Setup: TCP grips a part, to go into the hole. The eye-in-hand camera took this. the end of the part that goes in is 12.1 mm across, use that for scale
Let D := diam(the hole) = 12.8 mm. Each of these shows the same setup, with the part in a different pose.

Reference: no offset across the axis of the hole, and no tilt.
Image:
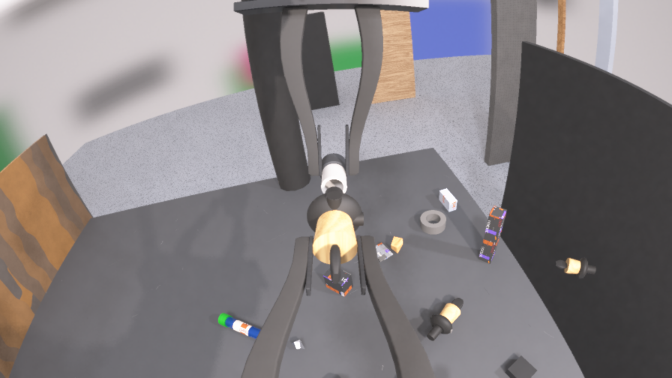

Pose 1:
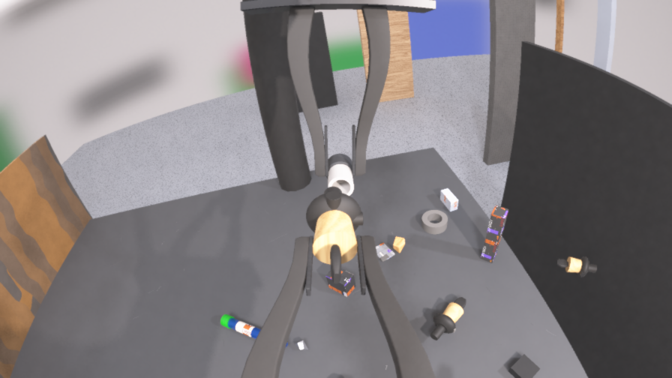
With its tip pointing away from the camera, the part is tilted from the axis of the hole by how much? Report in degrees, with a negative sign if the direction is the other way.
0
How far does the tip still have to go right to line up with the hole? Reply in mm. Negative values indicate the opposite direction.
+5.3
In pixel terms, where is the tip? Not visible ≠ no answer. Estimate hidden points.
(333, 193)

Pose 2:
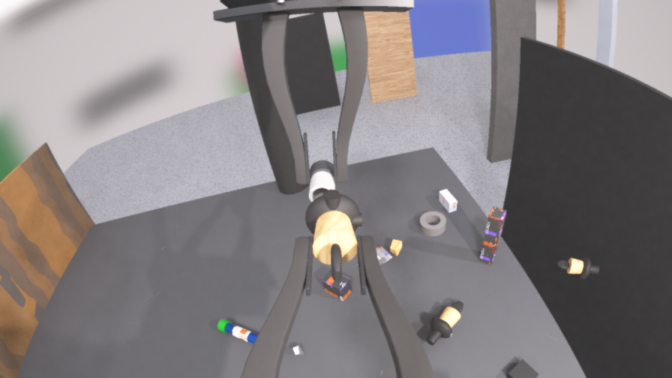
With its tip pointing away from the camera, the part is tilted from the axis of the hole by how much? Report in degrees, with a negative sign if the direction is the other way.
+3
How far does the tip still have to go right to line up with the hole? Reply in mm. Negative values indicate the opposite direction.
-6.1
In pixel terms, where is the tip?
(331, 196)

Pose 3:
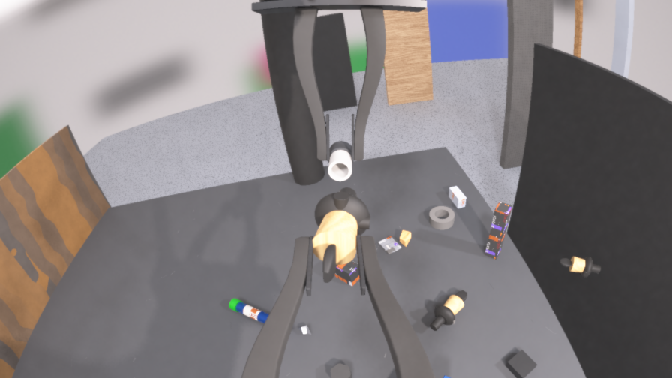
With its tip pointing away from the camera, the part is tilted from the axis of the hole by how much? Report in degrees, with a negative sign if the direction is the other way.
0
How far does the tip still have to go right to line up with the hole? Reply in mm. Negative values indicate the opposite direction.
-6.0
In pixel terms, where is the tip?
(347, 195)

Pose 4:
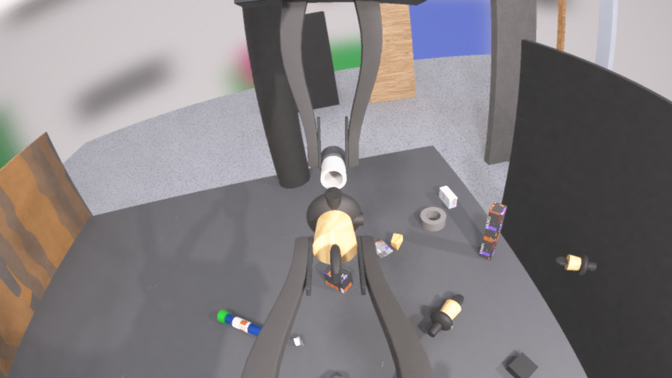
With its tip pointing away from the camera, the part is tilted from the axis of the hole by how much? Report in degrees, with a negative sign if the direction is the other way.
0
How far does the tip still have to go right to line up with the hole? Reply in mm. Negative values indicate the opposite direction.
+0.2
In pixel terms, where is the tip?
(333, 194)

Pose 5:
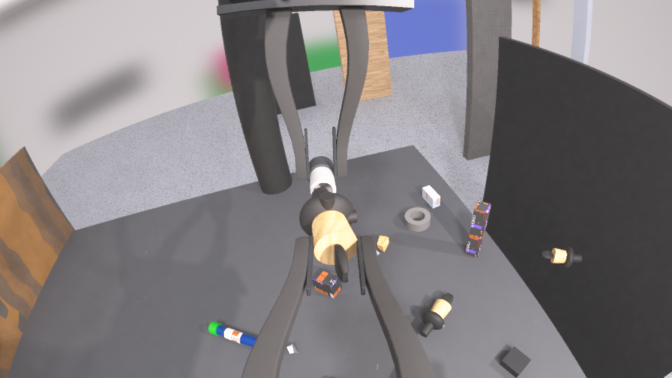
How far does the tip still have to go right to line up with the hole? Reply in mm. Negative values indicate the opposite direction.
+2.1
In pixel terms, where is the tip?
(320, 194)

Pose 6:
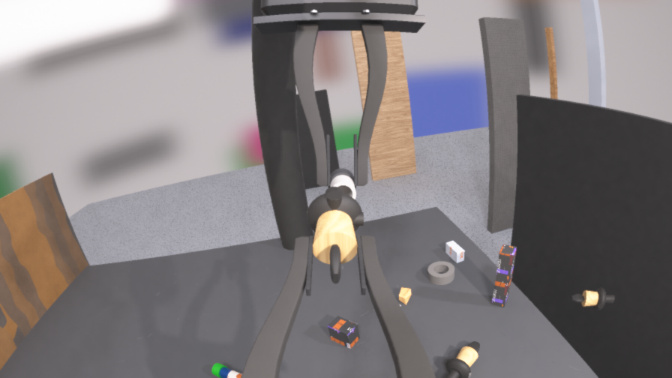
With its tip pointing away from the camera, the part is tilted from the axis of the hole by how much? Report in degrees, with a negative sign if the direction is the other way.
-15
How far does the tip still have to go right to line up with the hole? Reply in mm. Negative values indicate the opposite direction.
+5.7
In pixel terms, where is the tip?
(334, 193)

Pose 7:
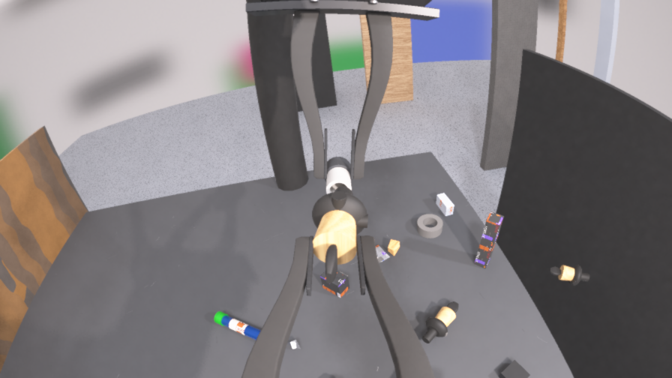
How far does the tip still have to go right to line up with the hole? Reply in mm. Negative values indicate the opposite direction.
-2.9
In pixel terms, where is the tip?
(343, 193)
